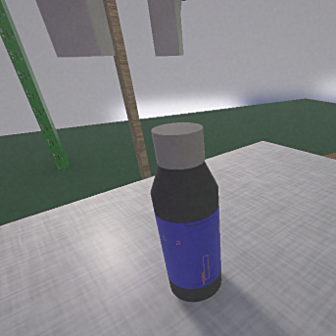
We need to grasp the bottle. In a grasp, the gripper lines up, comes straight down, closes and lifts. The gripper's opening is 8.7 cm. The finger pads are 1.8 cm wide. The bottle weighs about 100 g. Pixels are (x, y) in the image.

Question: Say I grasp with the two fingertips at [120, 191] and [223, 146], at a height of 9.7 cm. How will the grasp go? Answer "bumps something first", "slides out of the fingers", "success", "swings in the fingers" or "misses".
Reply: success
